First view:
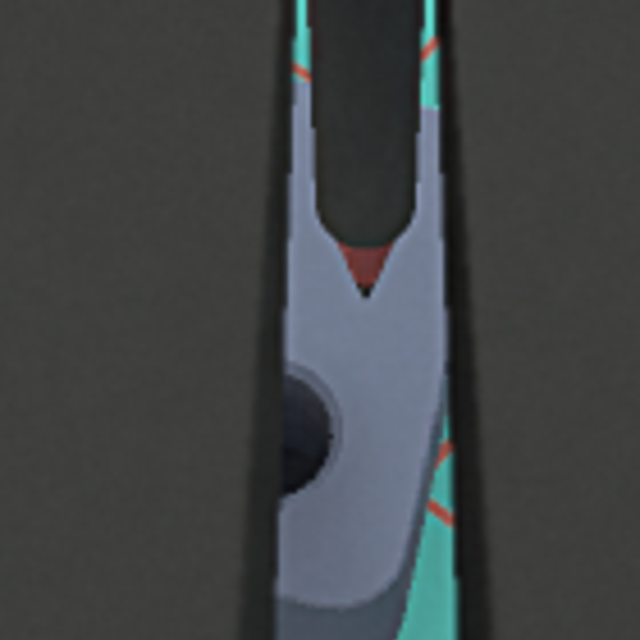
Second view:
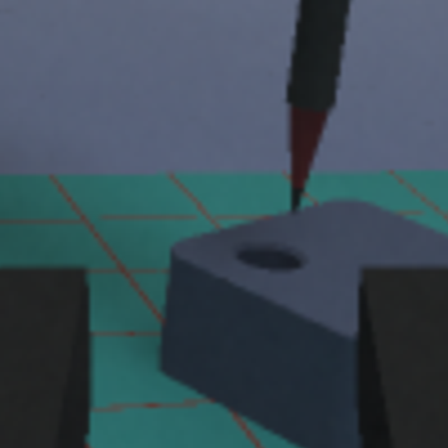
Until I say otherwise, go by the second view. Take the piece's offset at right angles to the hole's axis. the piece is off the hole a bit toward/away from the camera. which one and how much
toward, 10.9 mm
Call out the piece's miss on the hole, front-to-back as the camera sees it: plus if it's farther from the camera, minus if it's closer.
-10.9 mm
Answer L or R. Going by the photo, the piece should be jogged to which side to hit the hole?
L
